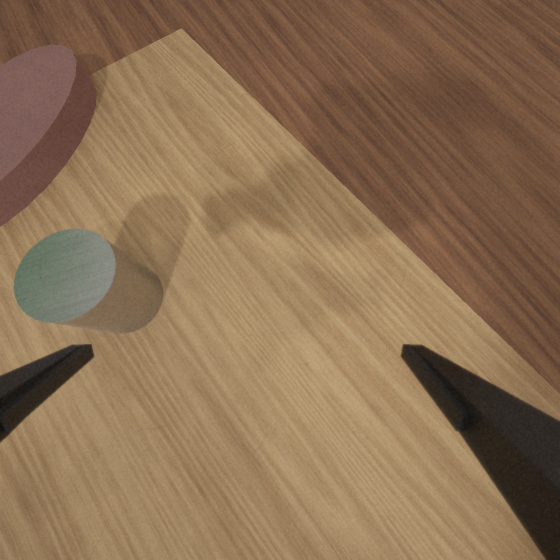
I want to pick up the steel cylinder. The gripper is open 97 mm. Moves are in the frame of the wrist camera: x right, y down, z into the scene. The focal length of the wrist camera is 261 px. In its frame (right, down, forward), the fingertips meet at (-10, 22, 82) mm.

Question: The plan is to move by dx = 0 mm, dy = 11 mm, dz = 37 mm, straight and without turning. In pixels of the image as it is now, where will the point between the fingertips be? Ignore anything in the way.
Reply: (257, 352)

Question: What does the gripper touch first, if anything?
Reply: Nothing

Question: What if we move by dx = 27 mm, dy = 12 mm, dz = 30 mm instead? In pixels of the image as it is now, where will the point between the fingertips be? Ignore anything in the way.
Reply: (319, 359)

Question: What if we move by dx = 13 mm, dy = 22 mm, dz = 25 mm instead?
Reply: (286, 386)

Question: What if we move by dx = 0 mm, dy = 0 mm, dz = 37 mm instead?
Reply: (257, 328)

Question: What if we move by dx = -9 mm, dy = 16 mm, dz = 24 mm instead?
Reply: (233, 374)

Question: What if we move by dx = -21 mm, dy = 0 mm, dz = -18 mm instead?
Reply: (153, 368)

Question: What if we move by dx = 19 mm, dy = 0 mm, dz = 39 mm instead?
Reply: (299, 327)

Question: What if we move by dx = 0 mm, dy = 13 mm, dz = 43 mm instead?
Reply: (258, 353)

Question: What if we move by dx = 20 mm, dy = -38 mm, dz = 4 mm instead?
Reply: (310, 232)
